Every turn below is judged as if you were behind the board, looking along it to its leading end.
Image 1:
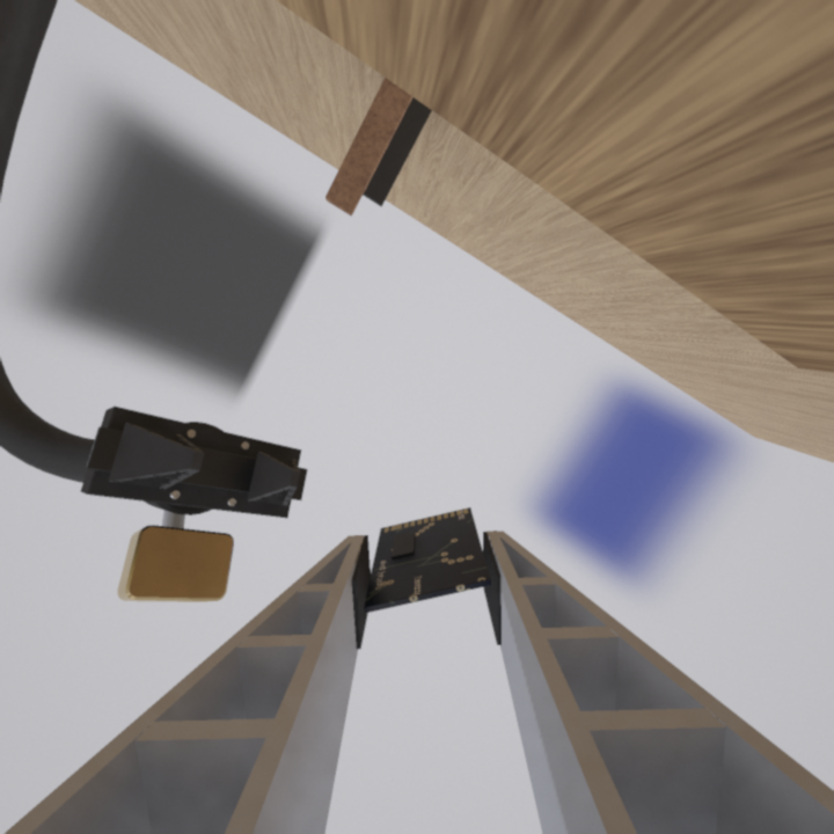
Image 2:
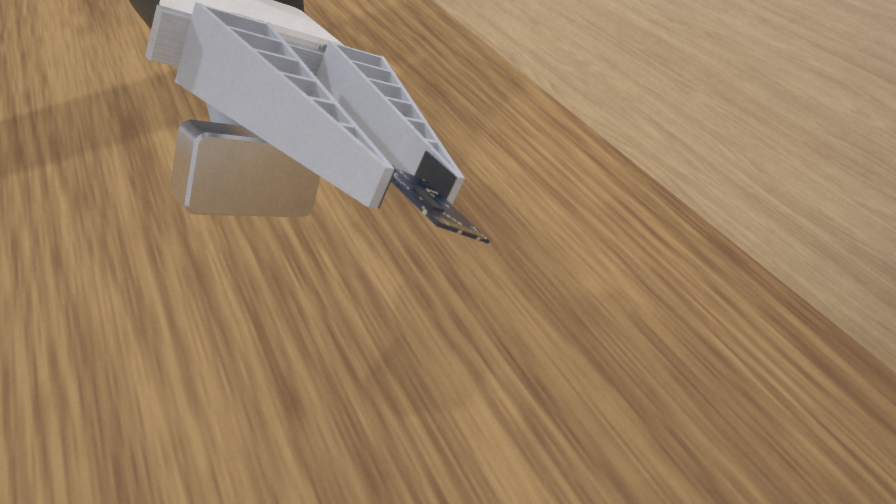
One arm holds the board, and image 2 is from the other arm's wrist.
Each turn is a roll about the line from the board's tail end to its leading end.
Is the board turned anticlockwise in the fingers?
yes

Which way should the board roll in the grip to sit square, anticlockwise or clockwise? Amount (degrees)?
clockwise, 11.9 deg

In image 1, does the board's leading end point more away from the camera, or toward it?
away
